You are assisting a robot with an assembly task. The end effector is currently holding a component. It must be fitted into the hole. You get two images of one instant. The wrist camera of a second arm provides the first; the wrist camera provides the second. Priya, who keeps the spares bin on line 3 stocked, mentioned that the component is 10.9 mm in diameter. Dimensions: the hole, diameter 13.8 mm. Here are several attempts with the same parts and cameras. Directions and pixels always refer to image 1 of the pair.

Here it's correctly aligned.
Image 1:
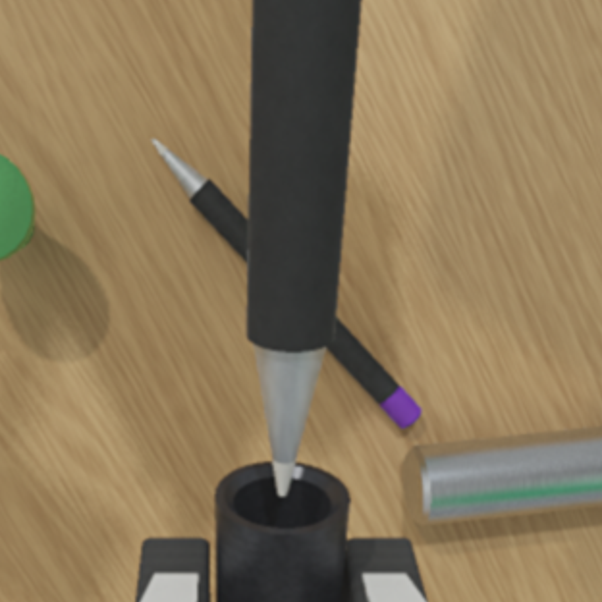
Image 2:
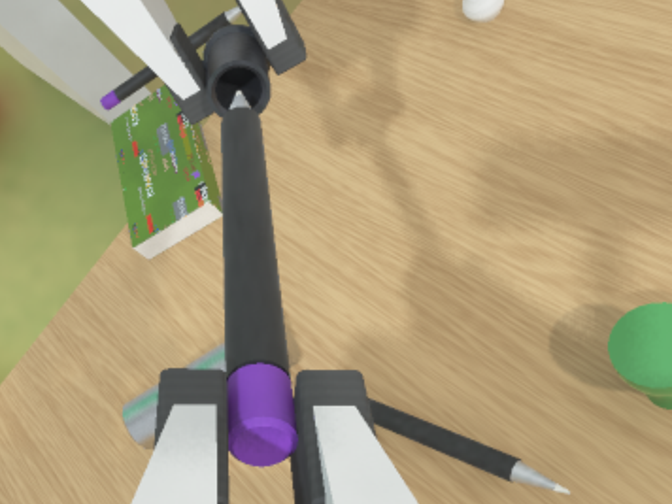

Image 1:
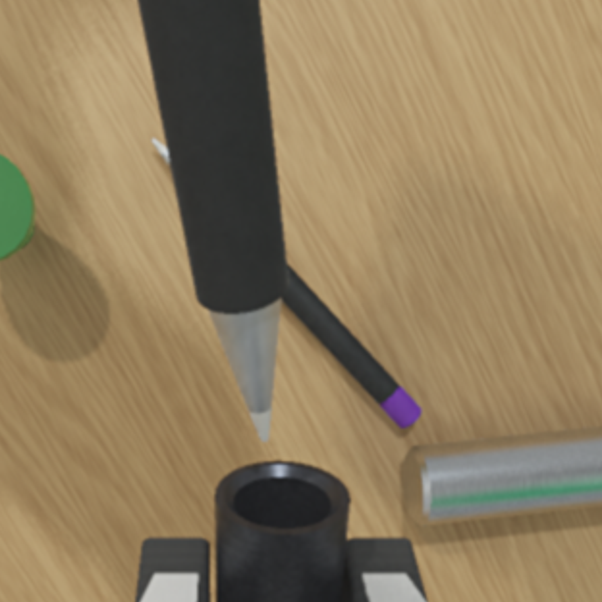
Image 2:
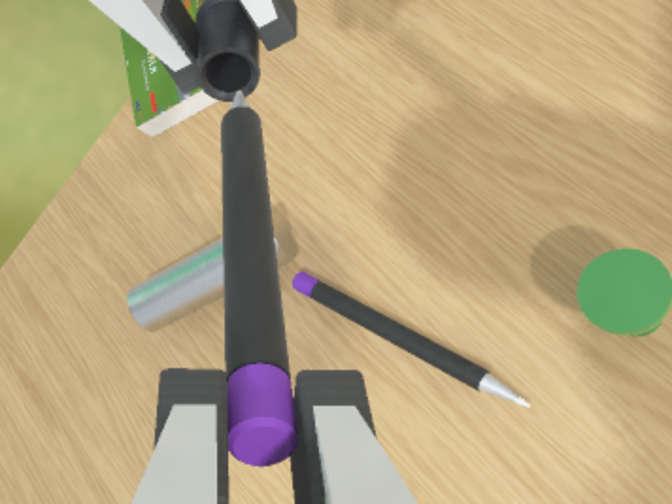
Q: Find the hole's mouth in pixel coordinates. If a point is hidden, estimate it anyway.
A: x=282, y=494
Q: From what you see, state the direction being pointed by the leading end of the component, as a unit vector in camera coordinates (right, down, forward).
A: [0.15, 0.70, 0.70]

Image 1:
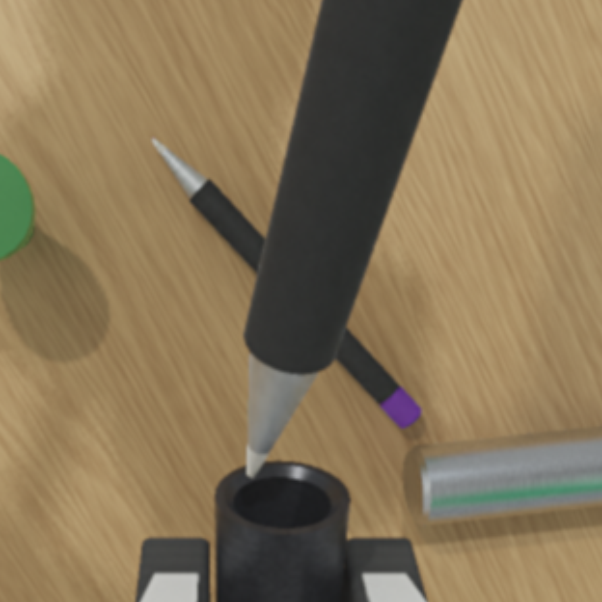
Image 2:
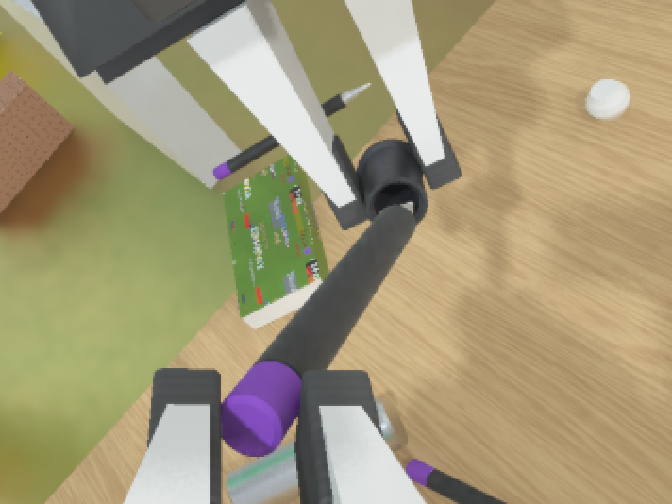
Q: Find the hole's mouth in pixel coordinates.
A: x=282, y=494
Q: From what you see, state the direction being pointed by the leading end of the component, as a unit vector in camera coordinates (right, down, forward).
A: [-0.16, 0.62, 0.77]

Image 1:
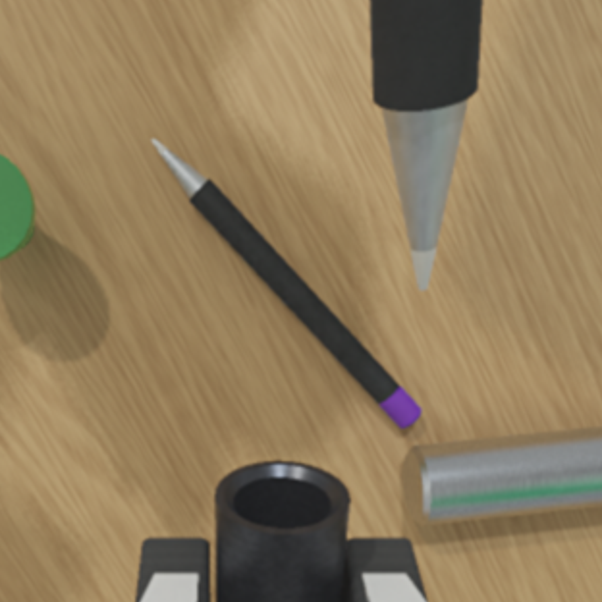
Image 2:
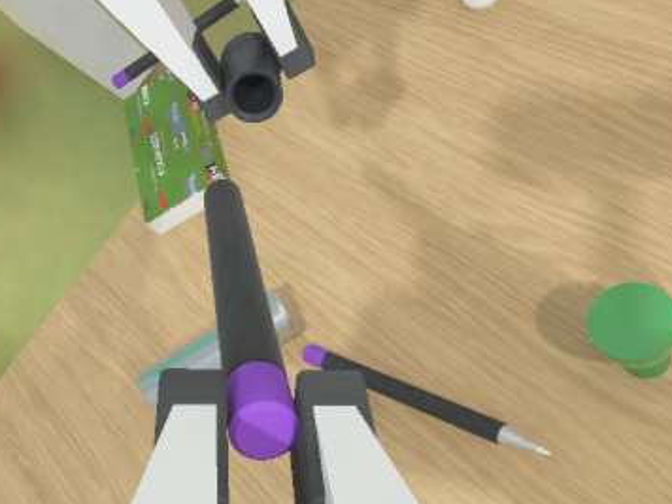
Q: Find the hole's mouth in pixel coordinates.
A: x=282, y=494
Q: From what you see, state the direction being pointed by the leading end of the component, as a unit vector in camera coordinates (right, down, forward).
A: [0.16, 0.71, 0.68]

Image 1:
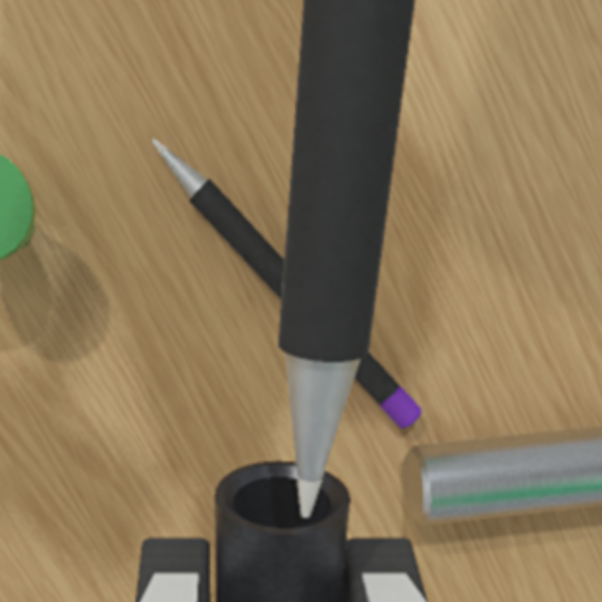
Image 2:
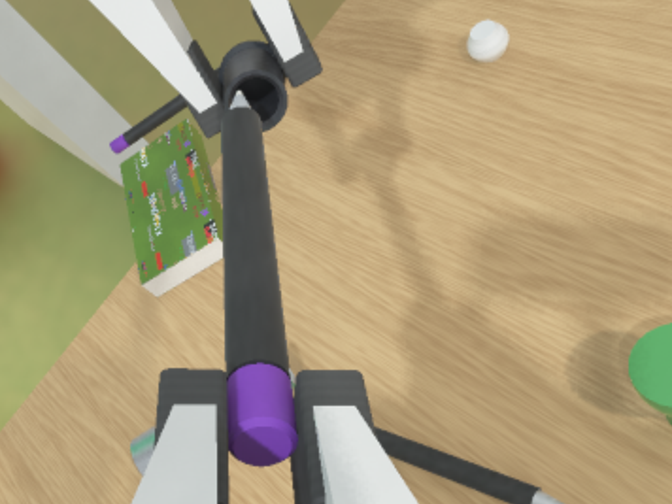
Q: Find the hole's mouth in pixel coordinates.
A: x=282, y=494
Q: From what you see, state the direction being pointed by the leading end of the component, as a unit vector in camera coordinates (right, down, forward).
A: [-0.04, 0.87, 0.49]

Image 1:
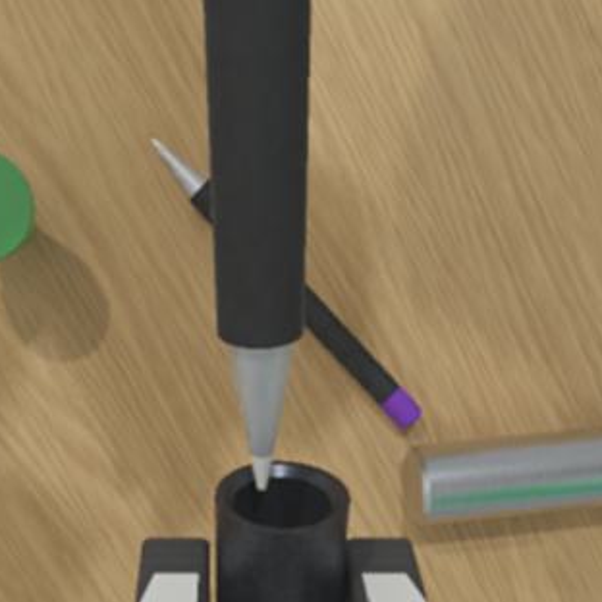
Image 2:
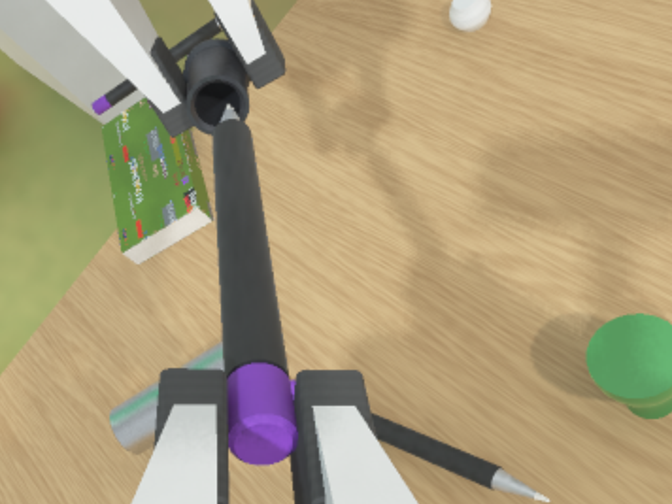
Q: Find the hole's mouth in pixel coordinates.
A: x=282, y=494
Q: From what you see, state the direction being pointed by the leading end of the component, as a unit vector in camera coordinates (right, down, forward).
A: [0.04, 0.83, 0.56]
